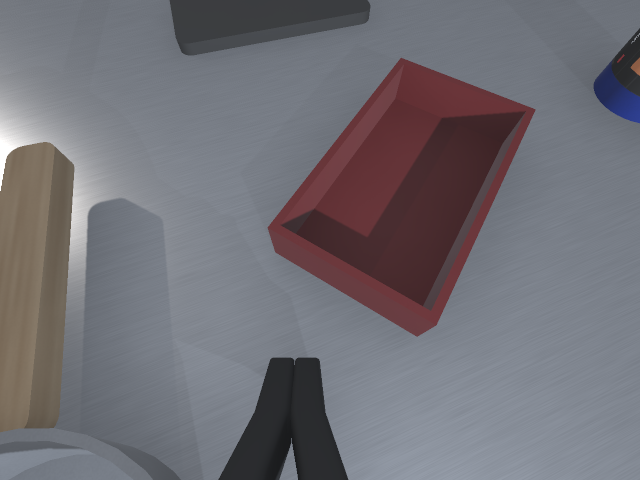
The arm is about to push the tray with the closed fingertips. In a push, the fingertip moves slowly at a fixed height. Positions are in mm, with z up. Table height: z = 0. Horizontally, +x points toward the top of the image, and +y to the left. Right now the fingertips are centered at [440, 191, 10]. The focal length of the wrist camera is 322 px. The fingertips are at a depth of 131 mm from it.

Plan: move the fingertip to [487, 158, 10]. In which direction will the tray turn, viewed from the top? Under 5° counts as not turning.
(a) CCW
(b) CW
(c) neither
c

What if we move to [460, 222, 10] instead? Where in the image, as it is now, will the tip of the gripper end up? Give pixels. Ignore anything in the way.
[224, 325]

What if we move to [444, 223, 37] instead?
[193, 358]

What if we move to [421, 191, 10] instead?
[294, 430]

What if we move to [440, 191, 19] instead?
[293, 374]
